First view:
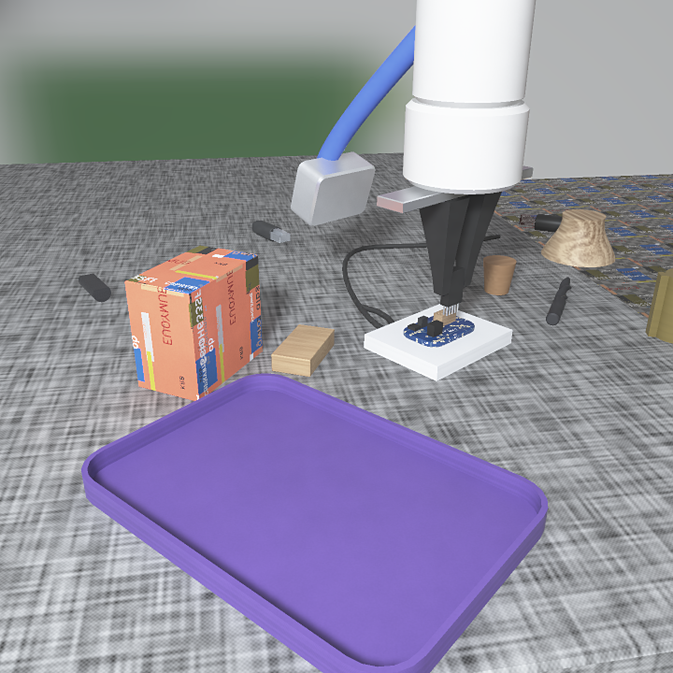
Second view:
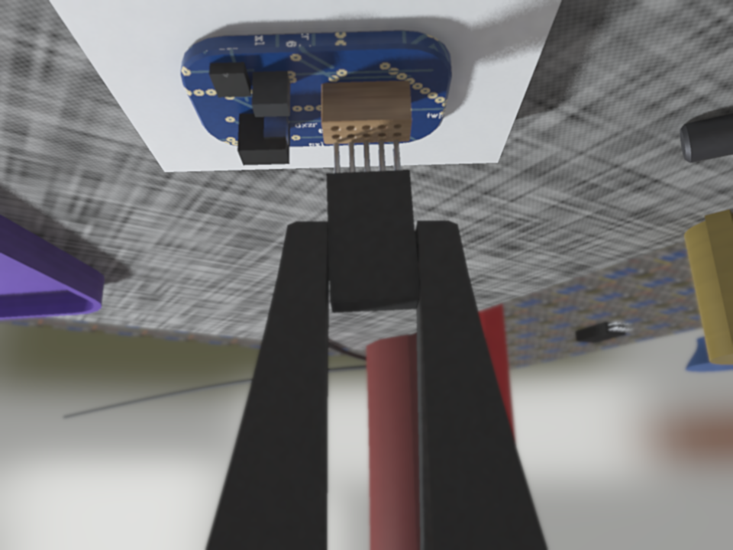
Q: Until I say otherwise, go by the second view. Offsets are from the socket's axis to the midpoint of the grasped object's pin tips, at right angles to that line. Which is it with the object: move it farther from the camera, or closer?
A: Move it closer to the camera, 4.2 mm.
